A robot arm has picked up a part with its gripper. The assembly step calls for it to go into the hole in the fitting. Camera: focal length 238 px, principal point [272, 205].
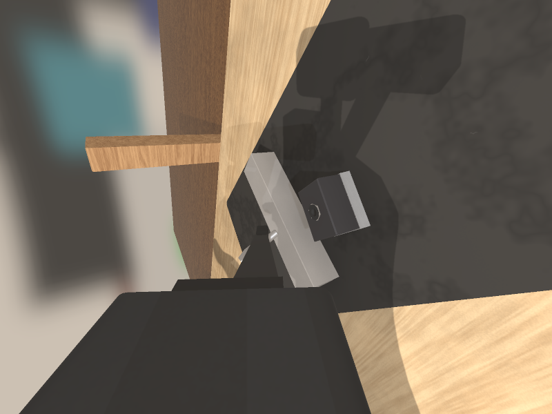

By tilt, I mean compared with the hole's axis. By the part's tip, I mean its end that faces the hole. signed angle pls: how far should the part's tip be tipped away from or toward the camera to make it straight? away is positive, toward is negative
+16.0°
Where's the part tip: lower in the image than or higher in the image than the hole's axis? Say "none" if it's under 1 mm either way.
lower
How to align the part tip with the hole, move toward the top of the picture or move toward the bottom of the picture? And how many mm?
up, 7.2 mm
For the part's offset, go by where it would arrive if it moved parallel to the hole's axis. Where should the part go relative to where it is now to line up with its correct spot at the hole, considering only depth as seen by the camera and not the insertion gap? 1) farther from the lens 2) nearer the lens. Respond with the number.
2
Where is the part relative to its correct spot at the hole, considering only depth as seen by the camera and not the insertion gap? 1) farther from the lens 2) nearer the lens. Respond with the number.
1
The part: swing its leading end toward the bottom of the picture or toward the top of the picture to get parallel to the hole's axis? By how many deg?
down, 23.9°
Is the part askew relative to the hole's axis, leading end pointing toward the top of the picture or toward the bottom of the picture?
up
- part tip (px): [276, 231]
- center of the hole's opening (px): [313, 212]
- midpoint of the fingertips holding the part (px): [263, 241]
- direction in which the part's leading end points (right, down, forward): [0.77, -0.61, 0.18]
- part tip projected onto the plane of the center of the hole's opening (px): [308, 223]
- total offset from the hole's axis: 13.1 mm
